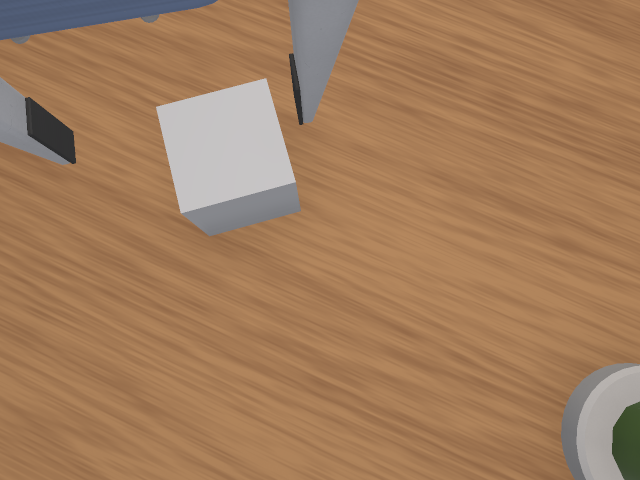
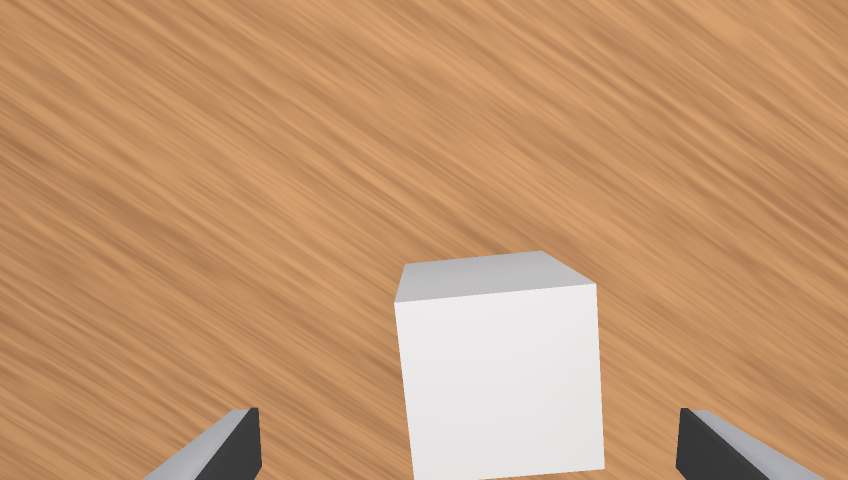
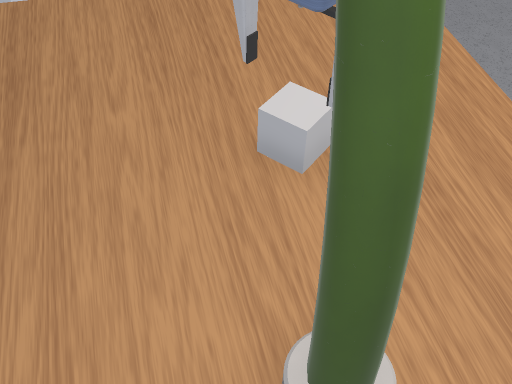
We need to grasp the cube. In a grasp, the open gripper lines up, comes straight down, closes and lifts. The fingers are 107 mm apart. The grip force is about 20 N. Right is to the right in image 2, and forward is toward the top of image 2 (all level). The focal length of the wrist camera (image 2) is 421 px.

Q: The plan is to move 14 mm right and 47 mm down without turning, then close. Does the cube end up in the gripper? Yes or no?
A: Yes
